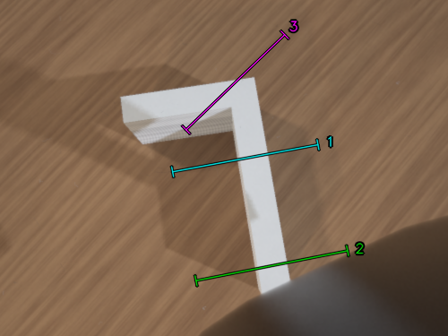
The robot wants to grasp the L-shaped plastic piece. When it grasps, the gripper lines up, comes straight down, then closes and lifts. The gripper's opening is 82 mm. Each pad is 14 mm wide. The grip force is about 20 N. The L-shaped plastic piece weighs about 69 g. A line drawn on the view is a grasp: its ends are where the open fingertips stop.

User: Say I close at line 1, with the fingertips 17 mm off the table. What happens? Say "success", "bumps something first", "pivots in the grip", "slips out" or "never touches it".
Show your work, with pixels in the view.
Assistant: Open fingertips: (172, 171) and (317, 144)
Way in: clear.
The fingers overlap it by 15 mm from their tips.
Width at the pads: 14 mm
Once gripped, the pads press on it head-on.
Weight: about 69 g
Center of mass: (230, 163), 12 mm horizontally from the middle of where it's gripped
The pads can hold that.
Answer: success
